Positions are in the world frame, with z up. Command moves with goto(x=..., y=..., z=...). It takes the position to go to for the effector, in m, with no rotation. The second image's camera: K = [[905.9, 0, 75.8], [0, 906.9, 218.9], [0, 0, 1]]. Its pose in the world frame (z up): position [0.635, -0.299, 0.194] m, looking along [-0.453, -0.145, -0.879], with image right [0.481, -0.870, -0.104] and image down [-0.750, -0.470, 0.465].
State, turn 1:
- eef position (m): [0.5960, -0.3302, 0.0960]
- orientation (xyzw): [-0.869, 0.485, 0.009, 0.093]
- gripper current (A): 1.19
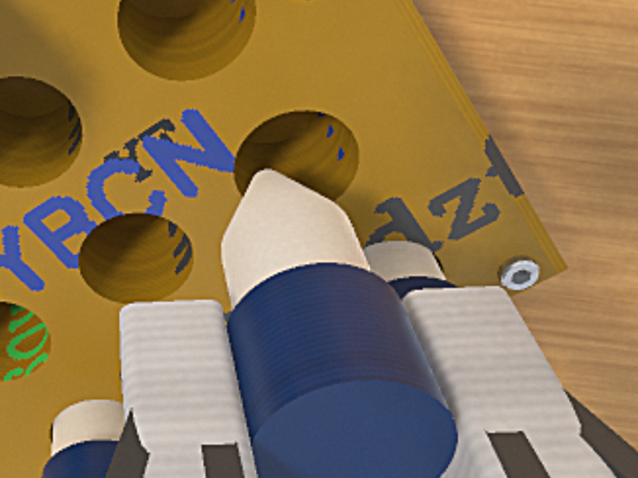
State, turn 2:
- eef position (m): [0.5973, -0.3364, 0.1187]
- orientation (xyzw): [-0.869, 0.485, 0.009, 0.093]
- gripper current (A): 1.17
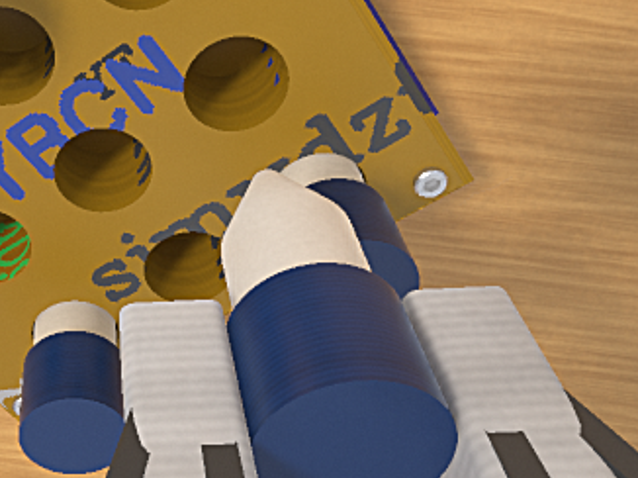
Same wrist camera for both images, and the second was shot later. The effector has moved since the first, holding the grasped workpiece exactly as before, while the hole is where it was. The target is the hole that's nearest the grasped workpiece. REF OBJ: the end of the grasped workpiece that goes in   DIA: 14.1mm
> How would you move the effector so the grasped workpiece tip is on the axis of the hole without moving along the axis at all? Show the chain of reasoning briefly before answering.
Now at [0.5973, -0.3364, 0.1187]
Move by [-0.0001, 0.0001, 0.0000]
x: 0.5973 - 0.0001 = 0.5972
y: -0.3364 + 0.0001 = -0.3363
z: 0.1187 + 0.0000 = 0.1187
Answer: goto(x=0.5972, y=-0.3363, z=0.1187)
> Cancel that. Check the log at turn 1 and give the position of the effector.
[0.5960, -0.3302, 0.0960]
